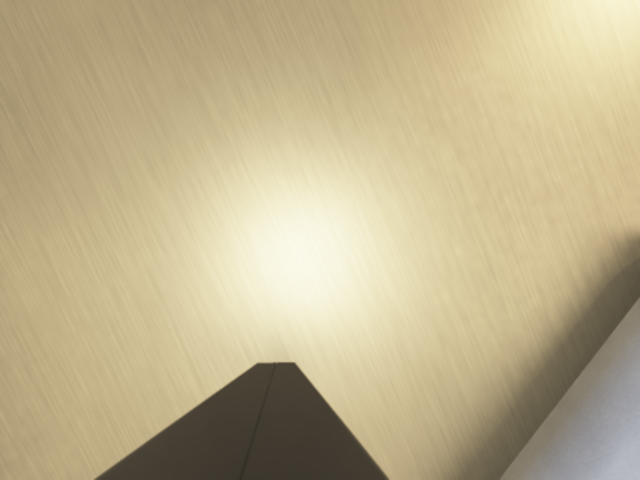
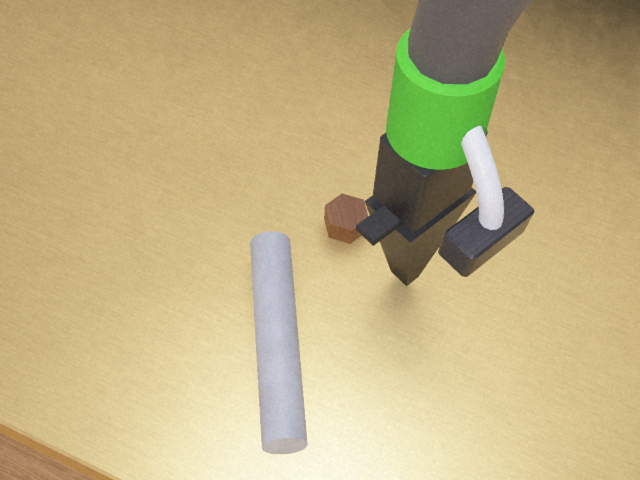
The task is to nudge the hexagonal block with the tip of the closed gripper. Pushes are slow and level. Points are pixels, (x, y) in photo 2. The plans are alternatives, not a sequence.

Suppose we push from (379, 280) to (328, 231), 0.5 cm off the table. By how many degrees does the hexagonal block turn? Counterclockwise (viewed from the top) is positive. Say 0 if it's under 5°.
-49

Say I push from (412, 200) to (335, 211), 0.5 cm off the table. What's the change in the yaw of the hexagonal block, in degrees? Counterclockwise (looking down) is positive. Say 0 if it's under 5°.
43

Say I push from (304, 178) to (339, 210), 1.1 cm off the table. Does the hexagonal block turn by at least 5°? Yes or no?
No
